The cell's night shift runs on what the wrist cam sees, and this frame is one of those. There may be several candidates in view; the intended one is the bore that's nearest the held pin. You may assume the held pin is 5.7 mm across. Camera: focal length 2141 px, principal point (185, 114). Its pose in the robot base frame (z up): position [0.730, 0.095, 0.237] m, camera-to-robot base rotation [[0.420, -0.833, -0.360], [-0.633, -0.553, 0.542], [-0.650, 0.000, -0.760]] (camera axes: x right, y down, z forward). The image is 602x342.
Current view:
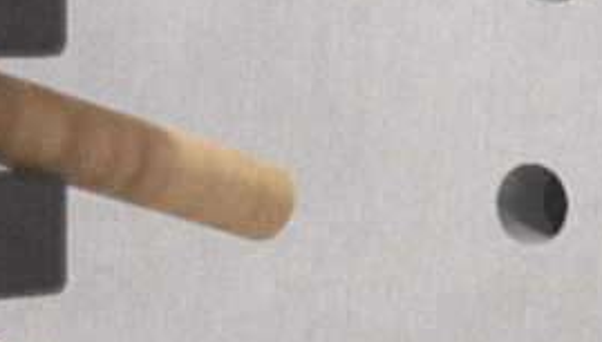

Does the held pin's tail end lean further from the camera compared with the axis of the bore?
yes
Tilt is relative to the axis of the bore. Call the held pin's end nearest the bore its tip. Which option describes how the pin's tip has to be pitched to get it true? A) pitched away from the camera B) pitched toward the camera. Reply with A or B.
A
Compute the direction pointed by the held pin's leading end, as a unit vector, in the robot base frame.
[-0.16, -0.18, -0.97]
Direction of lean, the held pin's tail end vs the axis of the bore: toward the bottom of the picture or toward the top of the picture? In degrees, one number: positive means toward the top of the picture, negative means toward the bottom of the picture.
14
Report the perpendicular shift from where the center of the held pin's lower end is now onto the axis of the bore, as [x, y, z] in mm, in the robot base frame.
[-1.0, -0.6, 0.0]
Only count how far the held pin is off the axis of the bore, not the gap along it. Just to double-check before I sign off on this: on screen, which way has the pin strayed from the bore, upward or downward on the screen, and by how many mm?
Upward, 1.2 mm
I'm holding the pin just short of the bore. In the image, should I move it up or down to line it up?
down
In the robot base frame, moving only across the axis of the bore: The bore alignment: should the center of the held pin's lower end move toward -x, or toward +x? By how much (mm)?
1.0 mm -x
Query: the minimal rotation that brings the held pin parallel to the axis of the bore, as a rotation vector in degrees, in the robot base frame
[10, -9, 0]
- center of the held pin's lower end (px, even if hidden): (270, 204)
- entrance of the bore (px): (531, 204)
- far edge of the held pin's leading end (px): (247, 206)
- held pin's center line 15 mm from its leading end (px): (124, 158)
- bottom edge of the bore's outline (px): (534, 246)
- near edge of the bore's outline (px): (568, 202)
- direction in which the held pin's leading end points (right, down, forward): [0.68, 0.23, 0.70]
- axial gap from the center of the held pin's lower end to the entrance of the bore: 35.6 mm
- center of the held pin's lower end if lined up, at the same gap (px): (269, 220)
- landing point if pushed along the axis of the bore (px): (531, 190)
